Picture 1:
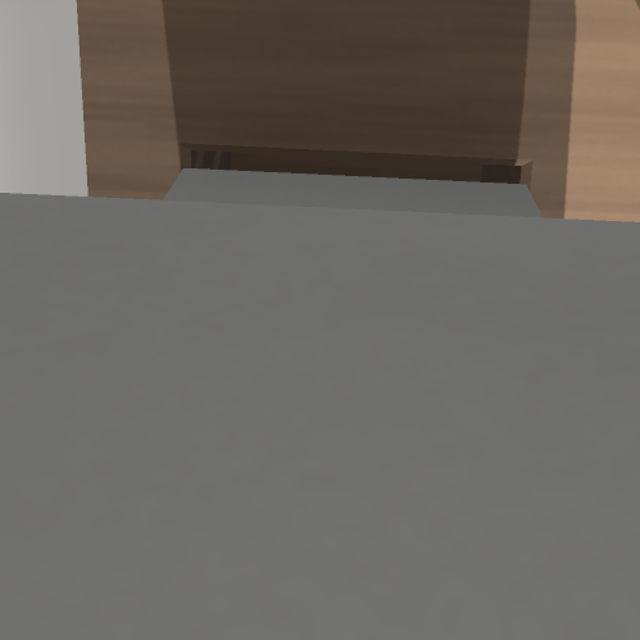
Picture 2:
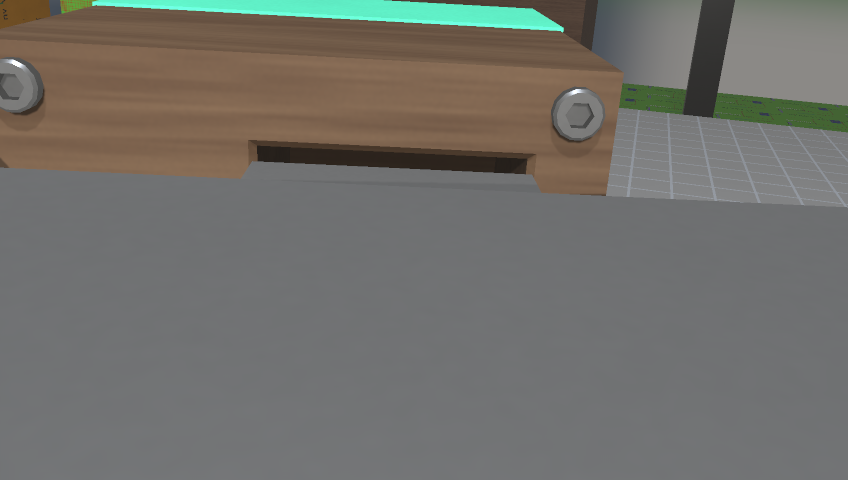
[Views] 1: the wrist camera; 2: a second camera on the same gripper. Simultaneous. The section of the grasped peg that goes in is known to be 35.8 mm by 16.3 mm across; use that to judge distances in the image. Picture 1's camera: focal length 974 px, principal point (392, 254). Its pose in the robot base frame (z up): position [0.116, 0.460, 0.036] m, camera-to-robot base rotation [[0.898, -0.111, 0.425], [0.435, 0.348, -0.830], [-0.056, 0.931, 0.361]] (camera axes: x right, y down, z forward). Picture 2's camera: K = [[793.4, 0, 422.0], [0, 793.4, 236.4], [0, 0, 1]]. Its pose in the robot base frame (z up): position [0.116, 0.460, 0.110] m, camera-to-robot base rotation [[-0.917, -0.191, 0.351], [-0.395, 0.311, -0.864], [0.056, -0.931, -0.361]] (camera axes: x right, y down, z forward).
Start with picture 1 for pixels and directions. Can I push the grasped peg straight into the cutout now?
Yes. It's lined up and straight, so guide it straight in.

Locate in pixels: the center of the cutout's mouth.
(354, 233)

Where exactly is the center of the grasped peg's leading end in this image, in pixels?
(352, 245)

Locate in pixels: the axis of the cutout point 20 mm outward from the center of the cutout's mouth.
(351, 307)

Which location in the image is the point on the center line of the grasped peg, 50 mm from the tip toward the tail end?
(340, 536)

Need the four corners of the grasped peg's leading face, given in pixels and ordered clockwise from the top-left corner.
(197, 176), (512, 191), (499, 310), (199, 297)

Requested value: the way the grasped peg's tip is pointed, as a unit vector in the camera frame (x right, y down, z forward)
[-0.02, -0.36, 0.93]

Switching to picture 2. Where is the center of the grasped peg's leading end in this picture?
(390, 224)

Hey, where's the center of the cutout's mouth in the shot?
(390, 213)

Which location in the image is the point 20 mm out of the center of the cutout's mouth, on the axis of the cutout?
(387, 272)

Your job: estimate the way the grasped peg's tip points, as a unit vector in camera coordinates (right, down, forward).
[-0.02, -0.36, 0.93]

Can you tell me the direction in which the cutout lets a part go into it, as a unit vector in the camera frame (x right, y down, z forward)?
[-0.02, -0.36, 0.93]

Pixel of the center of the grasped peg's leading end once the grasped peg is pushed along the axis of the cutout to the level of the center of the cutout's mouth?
(391, 214)

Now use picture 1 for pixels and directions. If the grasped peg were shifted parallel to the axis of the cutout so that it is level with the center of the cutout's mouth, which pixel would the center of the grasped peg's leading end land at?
(353, 232)

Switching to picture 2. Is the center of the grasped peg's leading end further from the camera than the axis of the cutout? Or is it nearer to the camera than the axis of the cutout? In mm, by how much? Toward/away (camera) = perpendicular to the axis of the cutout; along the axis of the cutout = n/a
0 mm

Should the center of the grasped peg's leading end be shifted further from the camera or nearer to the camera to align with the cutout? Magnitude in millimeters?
0 mm

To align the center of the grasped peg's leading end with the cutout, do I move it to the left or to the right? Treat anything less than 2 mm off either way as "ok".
ok

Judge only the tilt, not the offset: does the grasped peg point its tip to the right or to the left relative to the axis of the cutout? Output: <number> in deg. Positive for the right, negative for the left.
0
